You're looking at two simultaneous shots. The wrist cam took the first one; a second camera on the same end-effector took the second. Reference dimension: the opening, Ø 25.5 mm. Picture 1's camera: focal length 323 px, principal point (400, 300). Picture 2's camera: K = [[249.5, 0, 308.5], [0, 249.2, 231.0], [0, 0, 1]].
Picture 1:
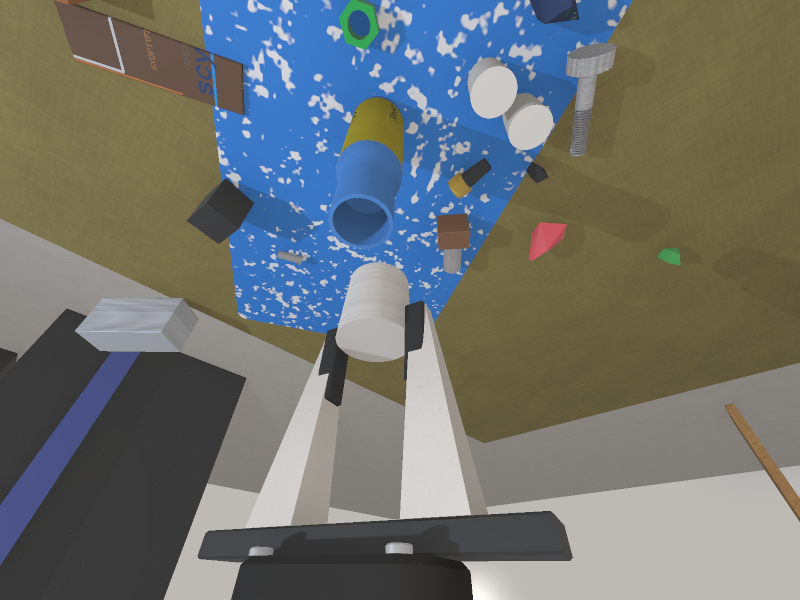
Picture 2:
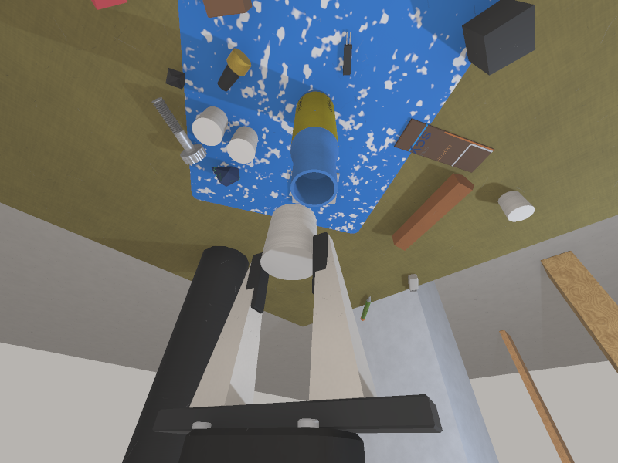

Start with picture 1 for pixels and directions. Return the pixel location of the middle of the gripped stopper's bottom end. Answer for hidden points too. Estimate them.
(379, 284)
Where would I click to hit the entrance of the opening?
(360, 223)
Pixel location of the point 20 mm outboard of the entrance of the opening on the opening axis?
(355, 251)
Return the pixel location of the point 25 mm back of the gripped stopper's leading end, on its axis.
(374, 335)
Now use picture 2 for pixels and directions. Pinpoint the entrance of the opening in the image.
(314, 189)
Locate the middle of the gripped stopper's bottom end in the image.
(293, 220)
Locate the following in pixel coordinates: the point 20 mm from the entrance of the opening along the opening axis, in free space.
(313, 211)
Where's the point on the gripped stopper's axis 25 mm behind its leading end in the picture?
(290, 259)
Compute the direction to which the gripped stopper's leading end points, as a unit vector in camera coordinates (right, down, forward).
[0.02, -0.74, 0.67]
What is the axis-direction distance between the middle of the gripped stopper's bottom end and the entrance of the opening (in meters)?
0.033 m
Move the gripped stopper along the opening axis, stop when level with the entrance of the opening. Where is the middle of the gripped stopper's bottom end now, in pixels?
(297, 181)
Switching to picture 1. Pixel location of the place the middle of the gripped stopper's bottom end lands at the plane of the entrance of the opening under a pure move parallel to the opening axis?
(383, 234)
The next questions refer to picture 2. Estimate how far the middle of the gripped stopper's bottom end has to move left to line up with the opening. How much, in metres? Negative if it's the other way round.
-0.010
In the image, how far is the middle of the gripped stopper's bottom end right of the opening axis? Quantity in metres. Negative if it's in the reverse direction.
-0.010
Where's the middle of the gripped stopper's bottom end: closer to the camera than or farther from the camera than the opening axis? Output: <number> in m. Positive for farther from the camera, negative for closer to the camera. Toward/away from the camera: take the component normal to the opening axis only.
-0.005
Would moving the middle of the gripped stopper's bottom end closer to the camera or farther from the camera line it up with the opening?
Farther
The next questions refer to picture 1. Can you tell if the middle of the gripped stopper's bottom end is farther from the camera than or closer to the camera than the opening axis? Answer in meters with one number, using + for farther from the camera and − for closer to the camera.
0.004
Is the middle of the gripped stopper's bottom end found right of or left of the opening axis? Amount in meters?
Right, 0.011 m
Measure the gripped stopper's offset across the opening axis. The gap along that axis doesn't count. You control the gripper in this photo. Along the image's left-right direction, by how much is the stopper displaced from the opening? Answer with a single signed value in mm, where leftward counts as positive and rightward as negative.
-11 mm
